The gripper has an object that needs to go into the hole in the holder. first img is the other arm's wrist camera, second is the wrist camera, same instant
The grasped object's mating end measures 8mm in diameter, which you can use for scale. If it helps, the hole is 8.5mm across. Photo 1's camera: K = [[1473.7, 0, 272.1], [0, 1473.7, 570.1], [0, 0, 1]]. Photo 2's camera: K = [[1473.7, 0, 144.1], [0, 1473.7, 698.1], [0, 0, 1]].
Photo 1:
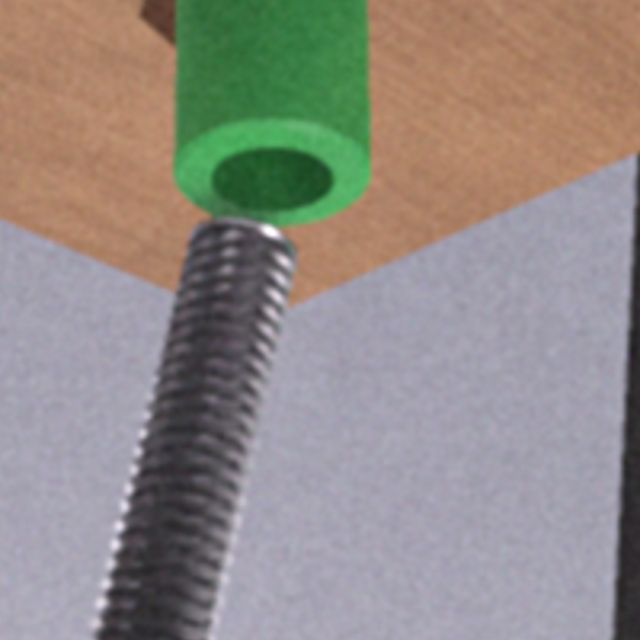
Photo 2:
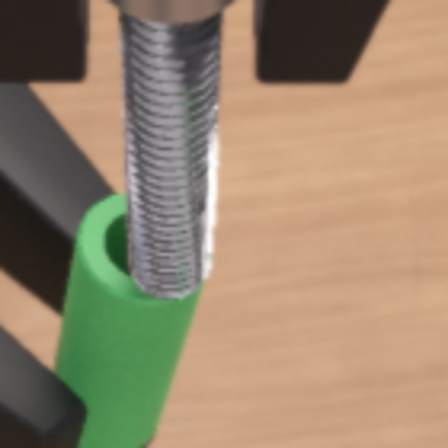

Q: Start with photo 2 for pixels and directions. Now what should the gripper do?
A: Tilt the object's back end 8° to the right and 8° further from the camera, pivoting on its tip. Move the object 0.28 cm to the left and 0.36 cm further from the camera. Then guide it straight in.
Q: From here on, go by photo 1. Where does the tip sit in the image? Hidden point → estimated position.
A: (244, 244)
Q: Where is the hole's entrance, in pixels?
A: (272, 180)
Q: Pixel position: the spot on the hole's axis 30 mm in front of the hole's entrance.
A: (272, 607)
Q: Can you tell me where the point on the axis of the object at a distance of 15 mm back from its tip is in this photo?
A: (199, 435)
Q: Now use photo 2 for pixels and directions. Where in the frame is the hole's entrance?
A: (145, 245)
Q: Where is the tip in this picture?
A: (169, 265)
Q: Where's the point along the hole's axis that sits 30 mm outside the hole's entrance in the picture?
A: (205, 10)
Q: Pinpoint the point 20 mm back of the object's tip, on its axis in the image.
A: (170, 138)
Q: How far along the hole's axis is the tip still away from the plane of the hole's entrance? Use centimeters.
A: 0.26 cm
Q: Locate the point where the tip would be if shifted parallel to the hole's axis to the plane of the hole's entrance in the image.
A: (164, 281)
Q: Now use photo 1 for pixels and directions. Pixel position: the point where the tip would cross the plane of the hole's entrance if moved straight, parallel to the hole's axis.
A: (244, 211)
